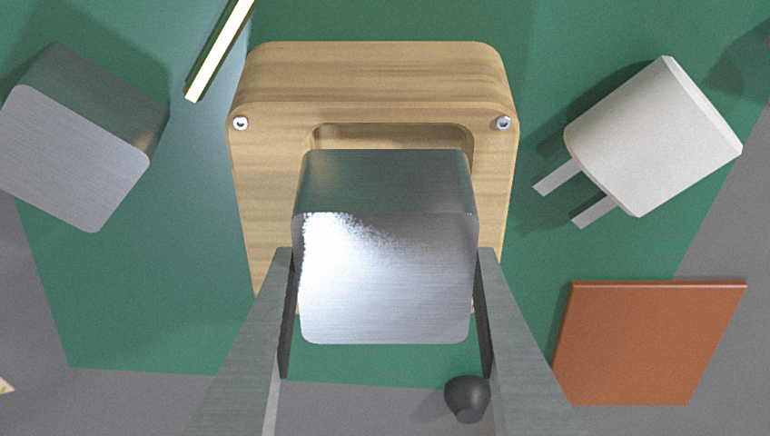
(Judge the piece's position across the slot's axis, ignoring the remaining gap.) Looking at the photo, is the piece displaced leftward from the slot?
Yes
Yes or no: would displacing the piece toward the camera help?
No
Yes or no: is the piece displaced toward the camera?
Yes
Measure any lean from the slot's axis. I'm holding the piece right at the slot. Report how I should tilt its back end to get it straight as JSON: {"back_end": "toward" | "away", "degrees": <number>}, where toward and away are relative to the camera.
{"back_end": "away", "degrees": 3}
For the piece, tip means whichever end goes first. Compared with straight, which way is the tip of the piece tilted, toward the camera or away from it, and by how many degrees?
Away from the camera, 3°
